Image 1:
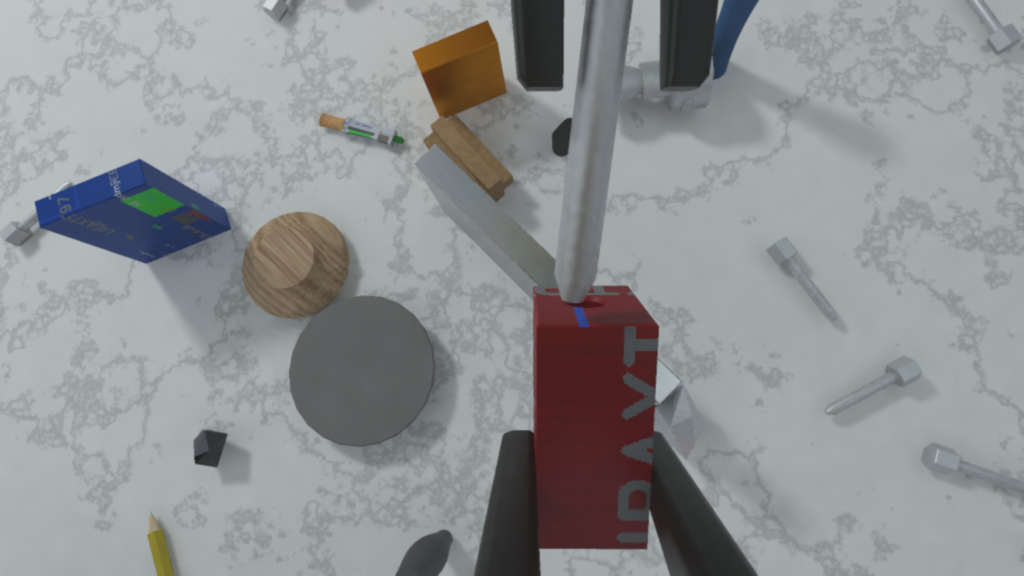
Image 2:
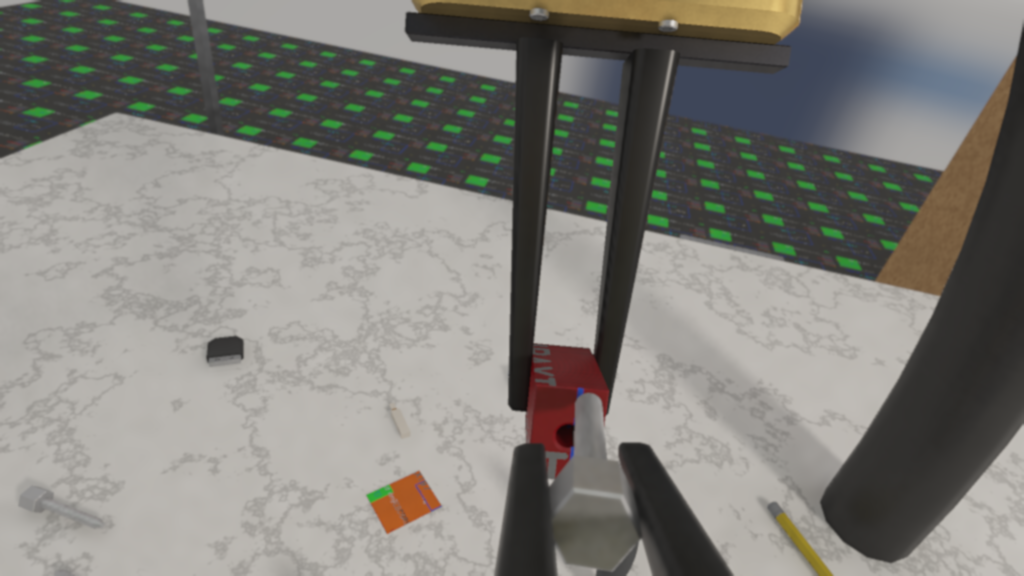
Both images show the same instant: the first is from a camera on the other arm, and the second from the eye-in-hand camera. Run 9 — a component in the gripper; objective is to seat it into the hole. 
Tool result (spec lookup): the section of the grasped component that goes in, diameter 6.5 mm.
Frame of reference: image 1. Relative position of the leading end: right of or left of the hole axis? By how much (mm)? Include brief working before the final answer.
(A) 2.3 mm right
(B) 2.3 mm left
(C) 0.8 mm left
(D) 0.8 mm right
Leading end at (572, 300), hole at (586, 301)
Gap along the axis ≈ 3.5 mm
Pushed straight in, it lands at (571, 321)
Its miss has a component of 13.9 px left
Scale that way ≈ 5.97 px/mm
Offset = 13.9 / 5.97 = 2.3 mm
Answer: B
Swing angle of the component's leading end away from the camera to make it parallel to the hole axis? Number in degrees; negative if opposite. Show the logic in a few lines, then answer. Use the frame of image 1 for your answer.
If it were straight, the component would be seen about 75° from end-on
It's seen about 76° from end-on
Its tail end leans 76 - 75 = 1° away from the camera, so its leading end points towards the camera
Answer: 1
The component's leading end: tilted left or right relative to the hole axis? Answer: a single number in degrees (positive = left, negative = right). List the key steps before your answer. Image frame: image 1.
Leading end at (572, 300)
30 mm back along its center line: (597, 100)
If it were straight, that would be at (575, 99)
The difference has a component of 22.0 px right
At about 6.97 px/mm, that's 22.0 / 6.97 = 3.2 mm
Its tail end leans asin(3.2 / 30) = 6° that way, so its leading end points left
Answer: 6
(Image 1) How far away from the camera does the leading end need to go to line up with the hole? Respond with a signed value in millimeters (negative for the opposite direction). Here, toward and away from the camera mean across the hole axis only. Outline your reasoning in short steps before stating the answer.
Image 1: leading end at (572, 300), hole at (586, 301)
Image 2: leading end at (588, 400), hole at (568, 437)
Let g be the gap along the axis, d the offset away from image 1's camera, and s the offset to the right in image 1
s ≈ -2.3 mm
In image 1 it looks 0.2 mm out along the axis: 0.97 g + 0.26 d = 0.2
In image 2 it looks -8.0 mm out along the axis: 0.42 g + 0.84 d - 0.35 s = -8.0
Solving: g = 3.5 mm, d = -12.2 mm
Answer: 12.2
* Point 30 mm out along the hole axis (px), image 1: (589, 127)
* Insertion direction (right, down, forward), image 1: [0.01, 0.97, 0.24]
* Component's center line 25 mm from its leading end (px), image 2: (590, 442)
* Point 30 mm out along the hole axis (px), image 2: (580, 498)
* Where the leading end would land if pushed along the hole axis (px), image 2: (586, 395)
